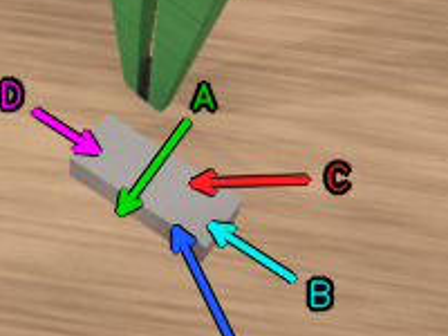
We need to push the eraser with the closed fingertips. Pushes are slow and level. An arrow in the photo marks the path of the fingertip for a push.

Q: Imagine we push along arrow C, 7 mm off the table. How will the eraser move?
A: It slides, and turns clockwise by about 10° (seen from above).
